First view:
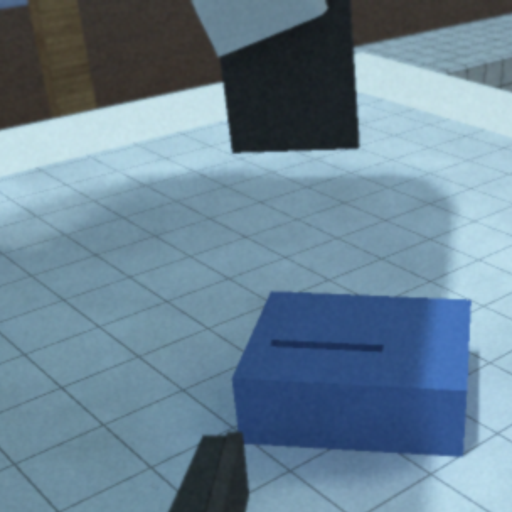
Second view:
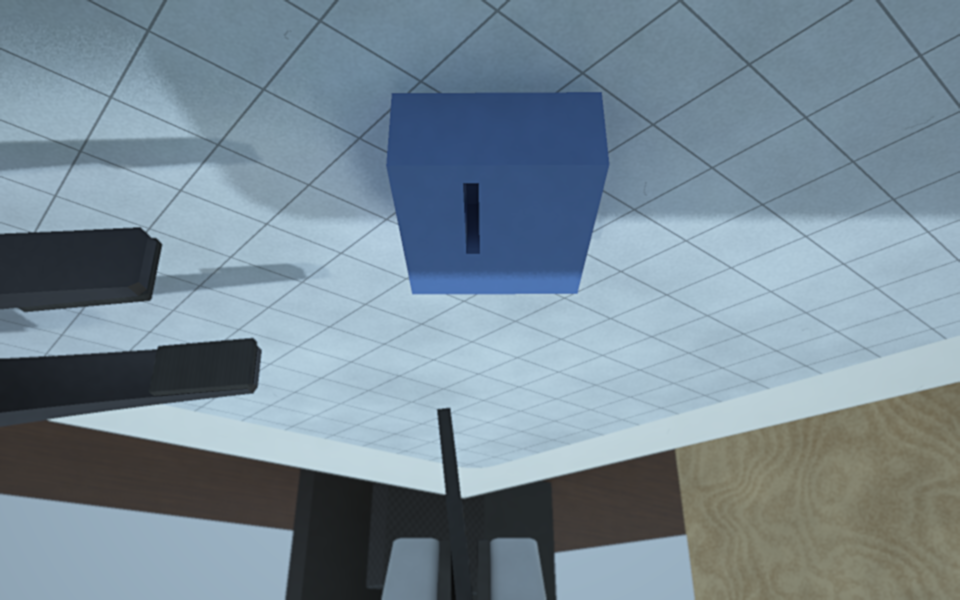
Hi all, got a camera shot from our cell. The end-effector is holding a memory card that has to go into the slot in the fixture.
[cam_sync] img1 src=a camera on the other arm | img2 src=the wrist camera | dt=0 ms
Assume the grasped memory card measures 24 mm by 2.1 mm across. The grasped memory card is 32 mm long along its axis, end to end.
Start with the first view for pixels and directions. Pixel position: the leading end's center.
[295, 150]
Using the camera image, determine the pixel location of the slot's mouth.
[326, 345]
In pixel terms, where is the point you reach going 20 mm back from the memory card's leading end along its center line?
[284, 34]
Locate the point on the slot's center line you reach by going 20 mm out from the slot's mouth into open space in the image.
[322, 261]
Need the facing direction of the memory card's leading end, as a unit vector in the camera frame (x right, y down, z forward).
[0.06, 0.89, 0.45]
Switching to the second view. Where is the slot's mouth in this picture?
[472, 221]
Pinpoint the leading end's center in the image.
[447, 435]
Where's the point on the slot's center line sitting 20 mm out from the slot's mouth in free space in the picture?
[471, 312]
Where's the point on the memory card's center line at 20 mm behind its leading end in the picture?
[461, 562]
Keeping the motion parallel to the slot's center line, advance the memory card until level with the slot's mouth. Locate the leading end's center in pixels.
[452, 211]
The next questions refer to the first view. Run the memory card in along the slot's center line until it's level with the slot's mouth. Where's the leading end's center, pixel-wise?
[308, 353]
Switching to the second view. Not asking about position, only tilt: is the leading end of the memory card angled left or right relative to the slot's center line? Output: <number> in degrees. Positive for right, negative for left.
-7
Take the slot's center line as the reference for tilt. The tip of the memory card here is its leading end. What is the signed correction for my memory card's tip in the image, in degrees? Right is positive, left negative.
7°
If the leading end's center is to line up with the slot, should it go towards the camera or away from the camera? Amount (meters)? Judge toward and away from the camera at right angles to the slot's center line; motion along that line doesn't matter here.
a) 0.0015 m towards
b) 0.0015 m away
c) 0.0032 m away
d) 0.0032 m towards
c
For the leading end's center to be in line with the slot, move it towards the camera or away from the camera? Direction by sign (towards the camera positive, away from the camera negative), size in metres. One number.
-0.0032
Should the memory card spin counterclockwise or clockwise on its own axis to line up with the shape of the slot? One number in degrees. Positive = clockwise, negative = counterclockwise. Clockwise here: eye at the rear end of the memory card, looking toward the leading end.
0
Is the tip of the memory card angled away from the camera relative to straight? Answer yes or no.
yes
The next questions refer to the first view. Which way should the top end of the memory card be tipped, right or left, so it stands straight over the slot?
It should be tipped right.
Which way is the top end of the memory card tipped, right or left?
It's tipped left.
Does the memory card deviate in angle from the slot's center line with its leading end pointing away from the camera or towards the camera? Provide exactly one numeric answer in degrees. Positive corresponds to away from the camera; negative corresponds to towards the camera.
-8
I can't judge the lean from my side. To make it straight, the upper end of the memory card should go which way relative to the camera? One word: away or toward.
toward
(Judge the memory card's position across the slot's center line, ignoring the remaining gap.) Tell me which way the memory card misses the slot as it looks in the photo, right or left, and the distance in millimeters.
Left, 4.0 millimeters
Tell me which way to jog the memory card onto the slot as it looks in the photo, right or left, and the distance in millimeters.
Right, 4.0 millimeters
